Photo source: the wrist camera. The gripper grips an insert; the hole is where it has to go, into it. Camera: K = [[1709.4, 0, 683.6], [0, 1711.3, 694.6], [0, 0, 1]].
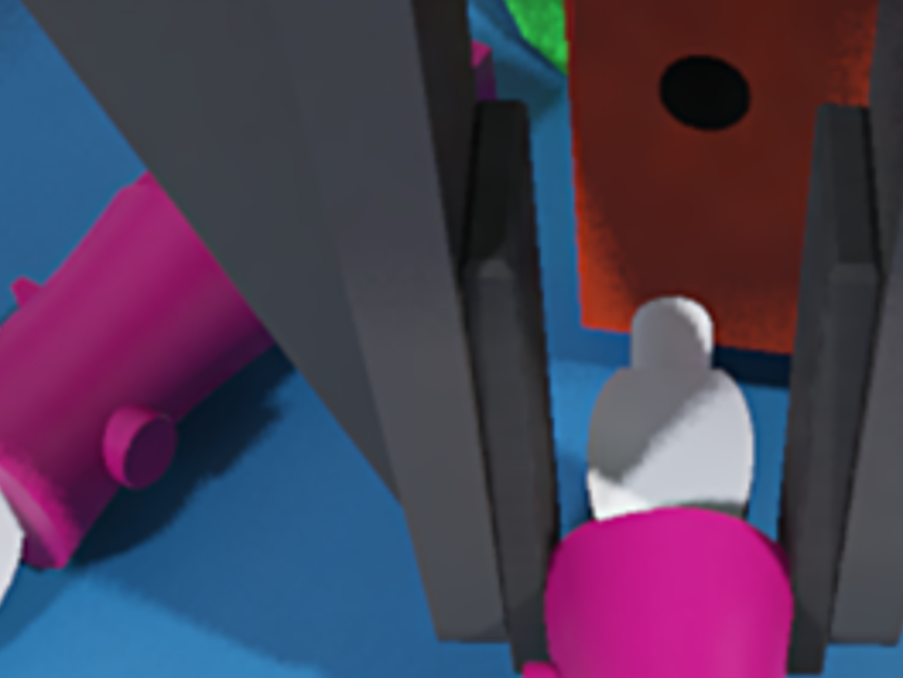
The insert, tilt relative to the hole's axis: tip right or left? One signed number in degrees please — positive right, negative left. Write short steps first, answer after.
Tip at [670, 324]
20 mm back along its center line: [668, 598]
If it were straight, that would be at [611, 598]
The difference has a component of 55.6 px right
At about 18.48 px/mm, that's 55.6 / 18.48 = 3.0 mm
Its back end leans asin(3.0 / 20) = 9° that way, so its tip points left
=> -9
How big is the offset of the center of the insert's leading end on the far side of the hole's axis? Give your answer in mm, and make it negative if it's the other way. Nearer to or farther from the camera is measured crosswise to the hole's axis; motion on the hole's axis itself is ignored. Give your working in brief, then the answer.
Tip at [670, 324], hole at [704, 93]
Gap along the axis ≈ 6.9 mm
Pushed straight in, it lands at [688, 241]
Its miss has a component of 147.1 px farther from the camera
Scale that way ≈ 12.88 px/mm
Offset = 147.1 / 12.88 = 11.4 mm
=> 11.4
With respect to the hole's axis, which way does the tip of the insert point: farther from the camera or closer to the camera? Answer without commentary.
farther
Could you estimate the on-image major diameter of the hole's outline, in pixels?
95
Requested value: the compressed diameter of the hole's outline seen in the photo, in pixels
75
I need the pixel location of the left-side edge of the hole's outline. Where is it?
[658, 82]
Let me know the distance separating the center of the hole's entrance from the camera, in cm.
10.2 cm
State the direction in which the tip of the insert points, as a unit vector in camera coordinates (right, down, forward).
[0.00, -0.85, 0.52]
